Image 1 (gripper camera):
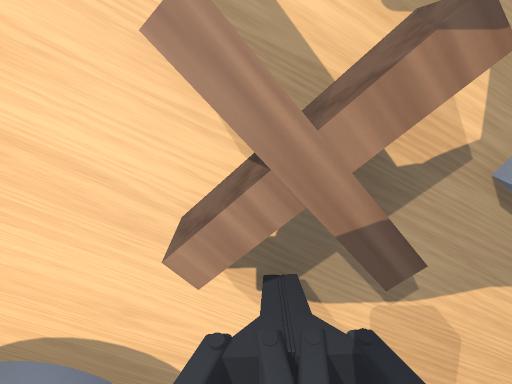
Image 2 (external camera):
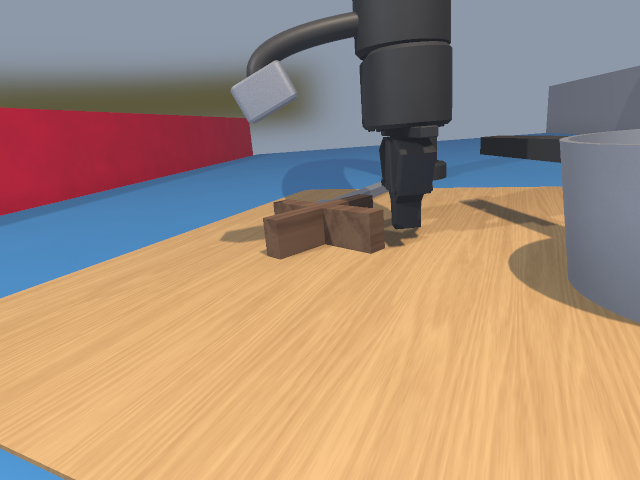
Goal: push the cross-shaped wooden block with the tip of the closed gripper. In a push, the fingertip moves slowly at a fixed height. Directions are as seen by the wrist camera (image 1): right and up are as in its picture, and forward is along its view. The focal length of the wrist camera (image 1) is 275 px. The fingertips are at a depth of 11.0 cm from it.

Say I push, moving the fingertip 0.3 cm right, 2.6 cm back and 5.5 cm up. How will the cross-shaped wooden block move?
It slides along with almost no turn.

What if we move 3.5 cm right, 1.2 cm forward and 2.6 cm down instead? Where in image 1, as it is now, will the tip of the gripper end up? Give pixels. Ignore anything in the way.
(357, 340)

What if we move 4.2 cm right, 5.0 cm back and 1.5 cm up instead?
(495, 307)
